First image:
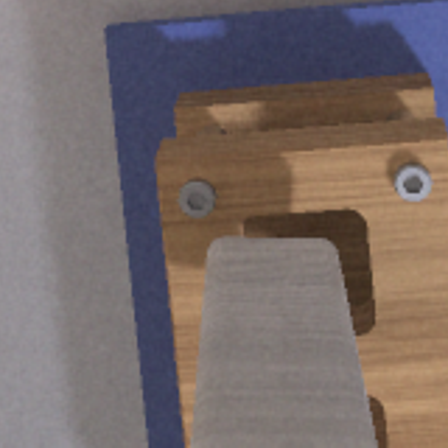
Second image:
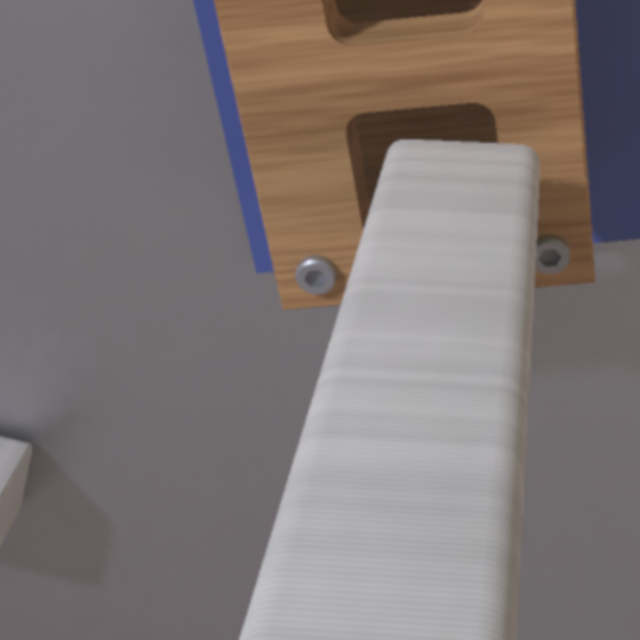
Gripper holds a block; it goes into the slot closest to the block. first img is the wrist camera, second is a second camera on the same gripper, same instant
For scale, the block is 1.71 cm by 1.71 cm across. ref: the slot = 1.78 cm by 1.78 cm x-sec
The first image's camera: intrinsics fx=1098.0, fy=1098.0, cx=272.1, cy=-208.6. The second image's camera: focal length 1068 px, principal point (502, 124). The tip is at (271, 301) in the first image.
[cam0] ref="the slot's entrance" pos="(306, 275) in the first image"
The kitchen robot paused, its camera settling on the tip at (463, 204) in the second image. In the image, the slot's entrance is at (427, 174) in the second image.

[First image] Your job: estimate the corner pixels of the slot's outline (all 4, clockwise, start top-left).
(235, 217), (365, 207), (377, 334), (248, 343)
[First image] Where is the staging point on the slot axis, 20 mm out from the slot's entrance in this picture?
(304, 359)
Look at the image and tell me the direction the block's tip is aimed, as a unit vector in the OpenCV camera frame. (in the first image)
[-0.02, 0.01, 1.00]
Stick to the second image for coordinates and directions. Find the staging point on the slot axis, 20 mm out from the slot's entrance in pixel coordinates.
(416, 264)
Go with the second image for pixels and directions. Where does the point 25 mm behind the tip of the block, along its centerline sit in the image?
(439, 349)
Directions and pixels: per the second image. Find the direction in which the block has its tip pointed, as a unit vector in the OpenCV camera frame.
[0.06, -0.48, 0.88]
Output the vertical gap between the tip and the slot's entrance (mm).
7 mm
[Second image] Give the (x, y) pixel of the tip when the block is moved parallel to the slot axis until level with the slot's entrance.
(465, 175)
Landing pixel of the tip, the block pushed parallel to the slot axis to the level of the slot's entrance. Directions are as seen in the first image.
(273, 274)
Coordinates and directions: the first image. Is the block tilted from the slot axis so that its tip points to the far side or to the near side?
far side
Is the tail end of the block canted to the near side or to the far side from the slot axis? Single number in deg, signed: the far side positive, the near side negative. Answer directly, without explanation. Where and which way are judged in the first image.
-4
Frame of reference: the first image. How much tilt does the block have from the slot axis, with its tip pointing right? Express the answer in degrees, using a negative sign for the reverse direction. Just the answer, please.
-4
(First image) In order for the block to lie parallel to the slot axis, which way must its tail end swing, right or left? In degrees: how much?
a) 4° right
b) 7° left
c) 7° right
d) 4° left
d
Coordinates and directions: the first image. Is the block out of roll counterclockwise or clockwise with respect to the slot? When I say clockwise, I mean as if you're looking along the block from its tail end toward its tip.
clockwise
